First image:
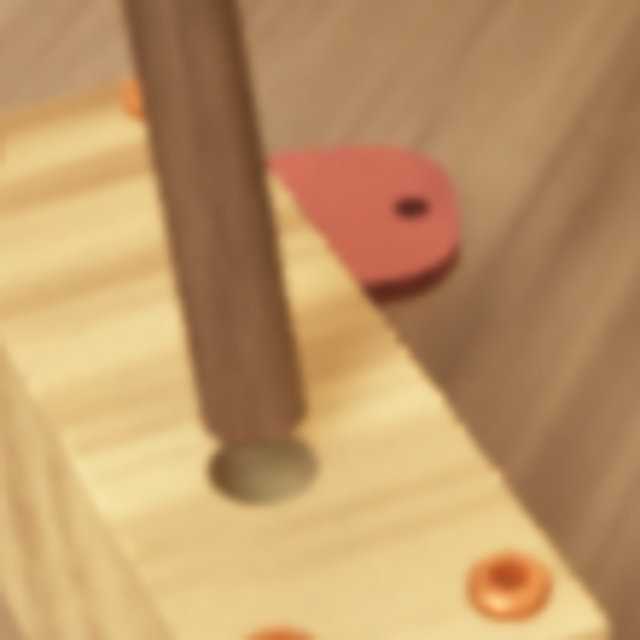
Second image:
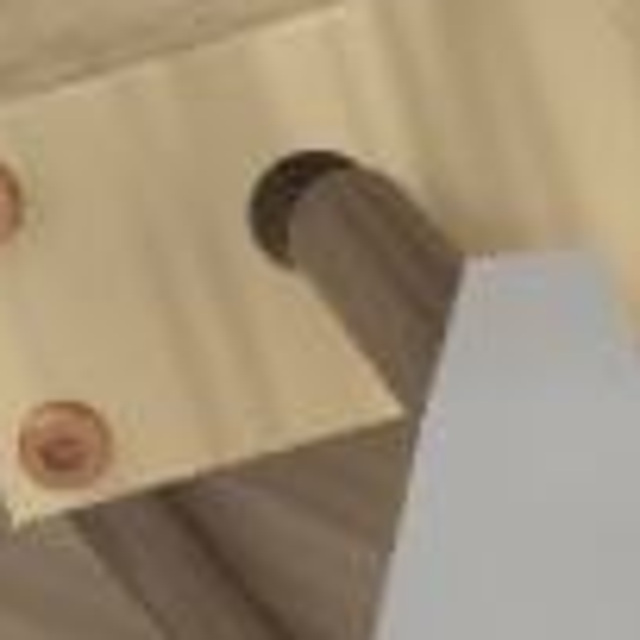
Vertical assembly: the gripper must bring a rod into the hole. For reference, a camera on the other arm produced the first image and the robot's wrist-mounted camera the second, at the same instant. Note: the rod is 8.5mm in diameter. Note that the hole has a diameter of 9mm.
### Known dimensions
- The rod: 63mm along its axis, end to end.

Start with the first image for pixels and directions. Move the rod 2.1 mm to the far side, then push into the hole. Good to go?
Not yet. That move goes the wrong way. Swing the rod's rear end 6 degrees right and 10 degrees to the near side, pivoting on its tip. Move the rod 2.1 mm to the near side. Then slide it straight in.
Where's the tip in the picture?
(255, 420)
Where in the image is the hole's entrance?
(262, 467)
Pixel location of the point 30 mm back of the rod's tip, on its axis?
(192, 72)
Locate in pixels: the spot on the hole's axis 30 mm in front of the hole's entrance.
(244, 155)
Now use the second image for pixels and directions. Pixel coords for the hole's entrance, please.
(315, 213)
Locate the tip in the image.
(350, 228)
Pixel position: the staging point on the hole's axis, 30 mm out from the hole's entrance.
(341, 414)
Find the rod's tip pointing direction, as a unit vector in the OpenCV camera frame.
[-0.23, -0.35, 0.91]
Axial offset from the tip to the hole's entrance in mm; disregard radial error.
3.1 mm
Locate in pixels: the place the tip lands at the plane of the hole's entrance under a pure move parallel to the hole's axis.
(347, 210)
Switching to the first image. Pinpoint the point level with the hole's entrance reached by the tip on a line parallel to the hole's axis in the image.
(256, 450)
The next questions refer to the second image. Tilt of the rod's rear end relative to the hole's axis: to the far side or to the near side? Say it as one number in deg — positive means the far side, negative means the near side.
-4
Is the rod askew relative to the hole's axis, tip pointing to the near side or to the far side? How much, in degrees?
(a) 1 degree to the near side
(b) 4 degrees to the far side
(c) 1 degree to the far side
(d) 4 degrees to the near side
b
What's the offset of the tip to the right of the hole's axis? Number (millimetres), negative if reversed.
2.1
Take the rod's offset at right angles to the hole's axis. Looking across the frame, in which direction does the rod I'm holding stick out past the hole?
To the right.
